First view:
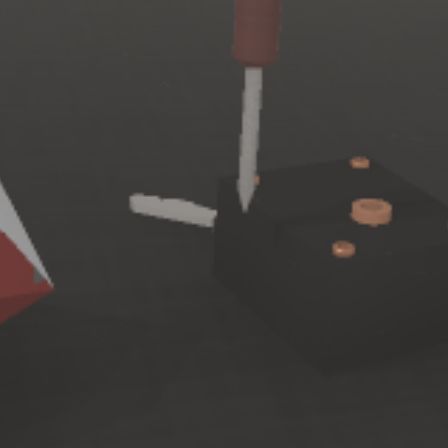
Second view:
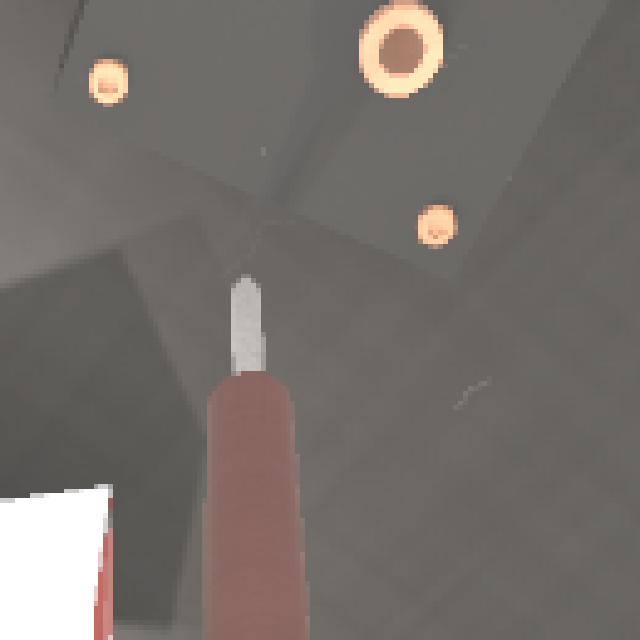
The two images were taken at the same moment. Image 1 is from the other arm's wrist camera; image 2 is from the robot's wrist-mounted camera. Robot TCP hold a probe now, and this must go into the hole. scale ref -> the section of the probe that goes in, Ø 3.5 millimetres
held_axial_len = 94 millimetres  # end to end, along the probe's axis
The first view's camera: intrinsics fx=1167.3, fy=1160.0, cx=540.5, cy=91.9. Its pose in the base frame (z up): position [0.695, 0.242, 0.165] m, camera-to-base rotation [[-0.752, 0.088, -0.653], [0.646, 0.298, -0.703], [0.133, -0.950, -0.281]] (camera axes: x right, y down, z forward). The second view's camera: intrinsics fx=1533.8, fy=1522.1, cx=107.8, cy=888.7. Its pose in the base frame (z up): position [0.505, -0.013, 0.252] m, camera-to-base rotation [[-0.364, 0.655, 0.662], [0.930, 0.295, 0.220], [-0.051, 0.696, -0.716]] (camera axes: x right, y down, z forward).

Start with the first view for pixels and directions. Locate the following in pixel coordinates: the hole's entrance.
(372, 206)
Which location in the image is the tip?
(244, 210)
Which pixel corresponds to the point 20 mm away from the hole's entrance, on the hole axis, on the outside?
(380, 127)
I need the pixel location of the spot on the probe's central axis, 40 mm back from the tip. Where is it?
(256, 40)
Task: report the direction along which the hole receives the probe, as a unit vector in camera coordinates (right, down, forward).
[-0.13, 0.95, 0.28]
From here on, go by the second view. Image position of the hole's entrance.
(401, 51)
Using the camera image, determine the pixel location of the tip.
(245, 277)
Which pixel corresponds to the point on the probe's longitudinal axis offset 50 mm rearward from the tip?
(251, 473)
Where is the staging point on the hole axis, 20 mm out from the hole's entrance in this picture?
(418, 108)
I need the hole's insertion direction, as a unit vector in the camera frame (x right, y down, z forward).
[0.05, -0.70, 0.72]
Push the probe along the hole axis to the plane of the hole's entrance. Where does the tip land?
(245, 272)
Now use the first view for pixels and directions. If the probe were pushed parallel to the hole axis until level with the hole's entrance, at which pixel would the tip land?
(244, 217)
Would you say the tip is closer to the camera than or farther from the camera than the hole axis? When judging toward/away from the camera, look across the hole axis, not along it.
closer
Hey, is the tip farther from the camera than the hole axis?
no
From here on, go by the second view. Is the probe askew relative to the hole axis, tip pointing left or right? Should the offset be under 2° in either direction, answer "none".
none
